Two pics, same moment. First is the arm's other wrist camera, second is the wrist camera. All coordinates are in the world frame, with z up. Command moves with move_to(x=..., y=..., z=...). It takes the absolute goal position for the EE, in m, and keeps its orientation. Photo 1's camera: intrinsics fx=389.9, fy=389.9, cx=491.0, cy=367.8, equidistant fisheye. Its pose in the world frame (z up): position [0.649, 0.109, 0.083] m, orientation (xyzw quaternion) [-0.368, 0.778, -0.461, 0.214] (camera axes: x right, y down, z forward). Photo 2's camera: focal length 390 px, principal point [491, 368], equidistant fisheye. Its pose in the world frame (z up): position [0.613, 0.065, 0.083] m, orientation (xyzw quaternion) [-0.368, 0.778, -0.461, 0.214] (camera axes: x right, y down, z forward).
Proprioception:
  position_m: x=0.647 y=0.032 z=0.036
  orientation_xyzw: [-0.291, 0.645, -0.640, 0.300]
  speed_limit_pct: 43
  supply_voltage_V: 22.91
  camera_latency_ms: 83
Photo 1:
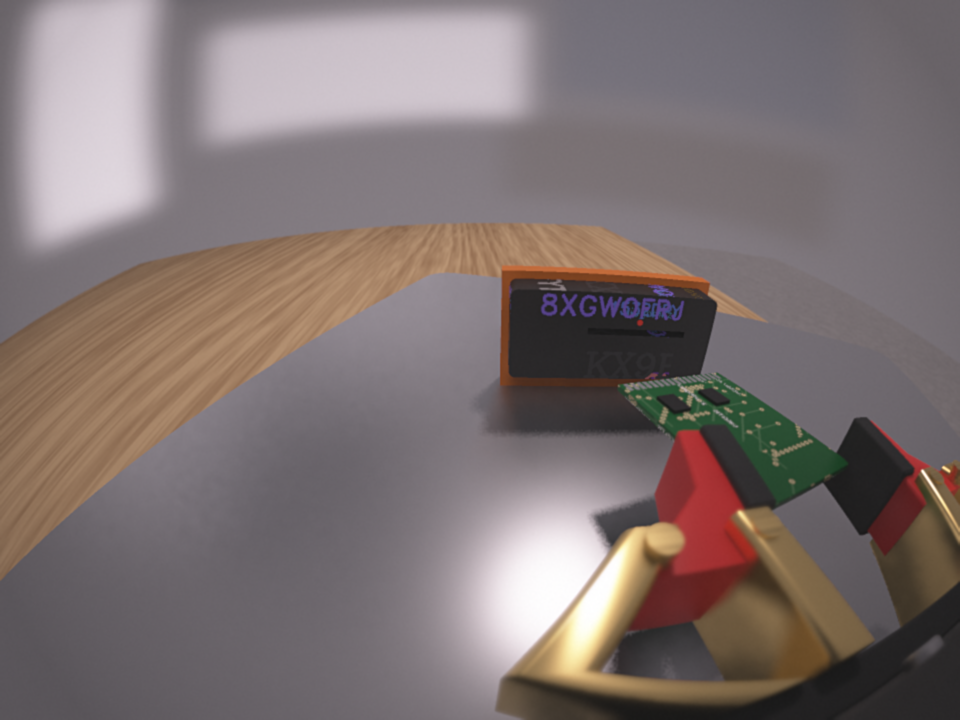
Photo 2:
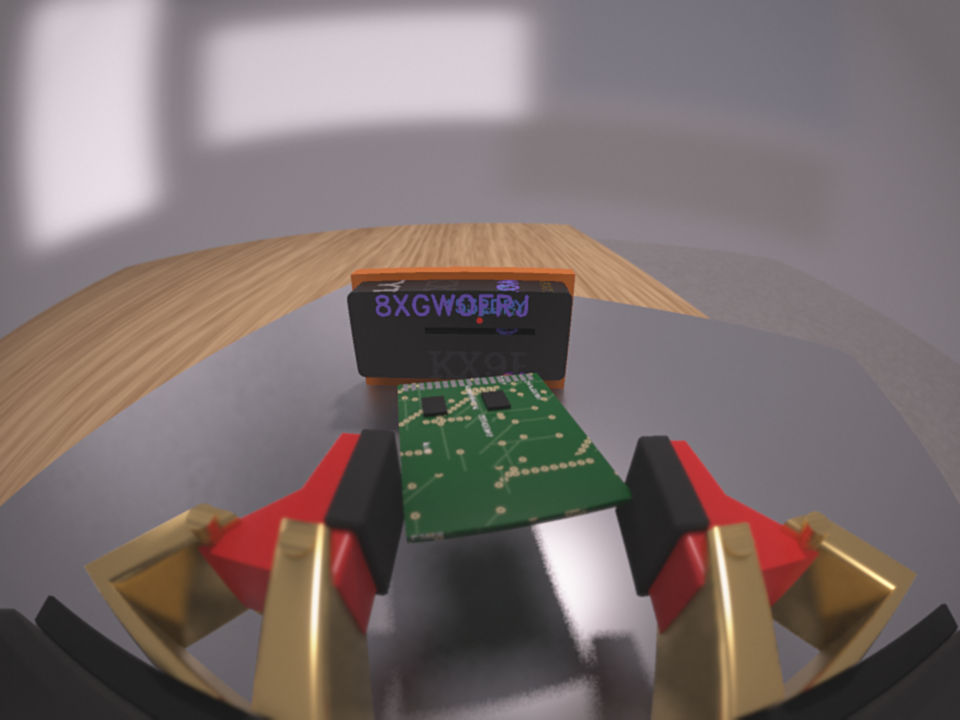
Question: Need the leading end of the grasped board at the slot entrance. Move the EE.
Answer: move_to(x=0.673, y=0.008, z=0.035)

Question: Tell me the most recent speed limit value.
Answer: 43%

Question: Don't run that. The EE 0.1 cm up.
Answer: move_to(x=0.647, y=0.032, z=0.037)
